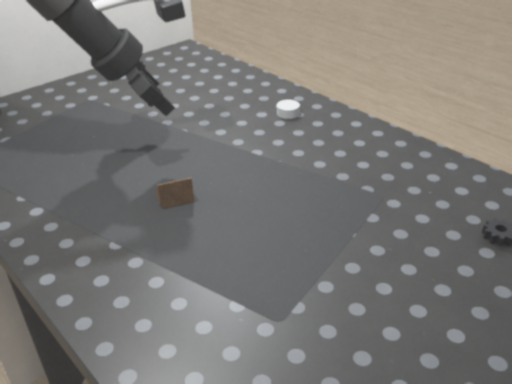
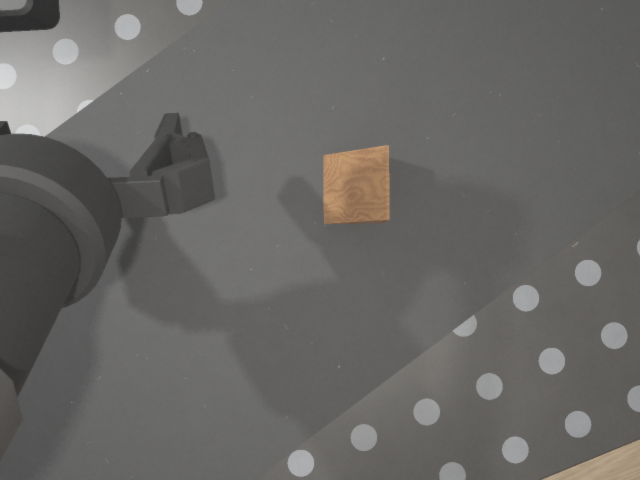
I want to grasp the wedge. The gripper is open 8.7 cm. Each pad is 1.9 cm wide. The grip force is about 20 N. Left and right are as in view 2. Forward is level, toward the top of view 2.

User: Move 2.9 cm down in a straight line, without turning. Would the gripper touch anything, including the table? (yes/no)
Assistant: no
